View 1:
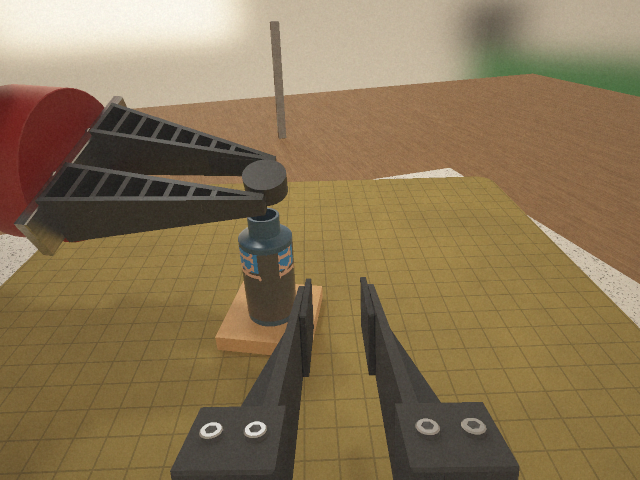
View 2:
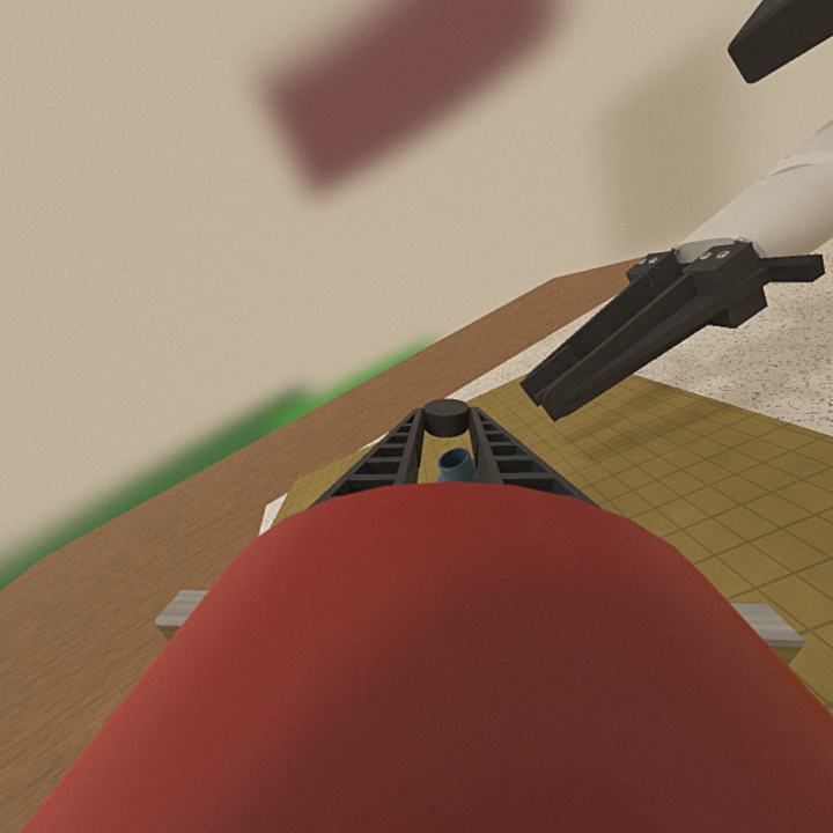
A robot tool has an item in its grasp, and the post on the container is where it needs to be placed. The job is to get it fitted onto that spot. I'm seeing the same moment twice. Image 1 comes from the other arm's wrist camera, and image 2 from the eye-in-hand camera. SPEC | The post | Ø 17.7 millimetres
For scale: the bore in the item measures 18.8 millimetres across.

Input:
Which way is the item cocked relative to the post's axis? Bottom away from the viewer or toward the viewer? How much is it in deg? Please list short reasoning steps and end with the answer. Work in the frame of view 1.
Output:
If it were straight, the item would be seen about 66° from end-on
It's seen about 45° from end-on
Its top leans 66 - 45 = 21° toward the viewer, so its bottom points away from the viewer
Final answer: away, 21 degrees

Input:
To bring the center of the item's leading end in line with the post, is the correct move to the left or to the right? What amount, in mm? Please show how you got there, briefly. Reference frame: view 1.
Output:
Bottom at (266, 190), post at (262, 214)
Gap along the axis ≈ 15.6 mm
Pushed straight on, it lands at (269, 217)
Its miss has a component of 6.2 px to the right
Scale that way ≈ 1.86 px/mm
Offset = 6.2 / 1.86 = 3.3 mm
Final answer: left, 3.3 mm

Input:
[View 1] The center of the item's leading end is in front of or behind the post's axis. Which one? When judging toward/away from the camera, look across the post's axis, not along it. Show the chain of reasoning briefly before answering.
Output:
View 1: bottom at (266, 190), post at (262, 214)
View 2: bottom at (446, 427), post at (452, 458)
Let g be the gap along the axis, d the offset away from view 1's camera, and s the offset to the right in view 1
s ≈ 3.3 mm
In view 1 it looks 12.0 mm out along the axis: 0.89 g + 0.46 d = 12.0
In view 2 it looks 3.7 mm across the axis (right is positive): -1.0 d - 0.09 s = 3.7
Solving: g = 15.5 mm, d = -4.0 mm
Final answer: in front
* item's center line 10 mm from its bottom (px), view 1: (264, 176)
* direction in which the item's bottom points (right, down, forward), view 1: [0.02, 0.61, 0.79]
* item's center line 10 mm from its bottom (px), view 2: (446, 409)
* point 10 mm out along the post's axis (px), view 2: (445, 443)
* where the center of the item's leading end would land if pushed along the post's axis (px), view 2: (457, 451)
